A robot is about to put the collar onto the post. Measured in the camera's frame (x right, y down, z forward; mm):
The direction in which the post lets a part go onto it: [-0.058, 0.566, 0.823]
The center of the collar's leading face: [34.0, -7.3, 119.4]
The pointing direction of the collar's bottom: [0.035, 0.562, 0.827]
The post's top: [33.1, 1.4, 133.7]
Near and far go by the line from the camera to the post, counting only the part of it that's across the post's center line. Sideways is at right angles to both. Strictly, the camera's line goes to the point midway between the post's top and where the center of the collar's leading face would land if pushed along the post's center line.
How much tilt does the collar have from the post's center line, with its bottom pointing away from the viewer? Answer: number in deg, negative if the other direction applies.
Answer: 3
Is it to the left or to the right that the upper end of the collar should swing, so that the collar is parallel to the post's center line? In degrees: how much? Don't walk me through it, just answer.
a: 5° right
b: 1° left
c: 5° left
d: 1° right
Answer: a
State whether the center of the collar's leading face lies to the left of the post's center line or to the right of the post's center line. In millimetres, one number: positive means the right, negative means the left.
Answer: 0
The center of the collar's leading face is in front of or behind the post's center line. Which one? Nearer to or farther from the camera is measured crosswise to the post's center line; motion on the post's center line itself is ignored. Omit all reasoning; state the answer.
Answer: in front
